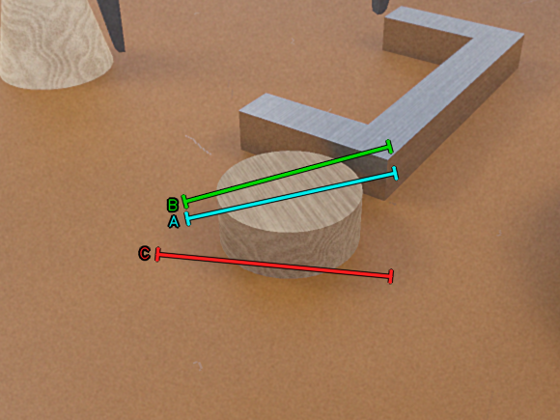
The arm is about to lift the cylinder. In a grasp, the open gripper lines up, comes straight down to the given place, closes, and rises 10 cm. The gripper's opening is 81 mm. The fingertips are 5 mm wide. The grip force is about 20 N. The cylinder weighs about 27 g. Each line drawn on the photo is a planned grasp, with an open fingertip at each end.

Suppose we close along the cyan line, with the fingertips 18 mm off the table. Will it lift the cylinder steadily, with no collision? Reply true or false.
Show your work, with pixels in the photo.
Open fingertips: (187, 218) and (395, 173)
Way in: clear.
The fingers overlap it by 3 mm from their tips.
Width at the pads: 52 mm
Once gripped, the pads press on it head-on.
Weight: about 27 g
Center of mass: (289, 211), 1 mm horizontally from the middle of where it's gripped
The pads can hold that.
Answer: true
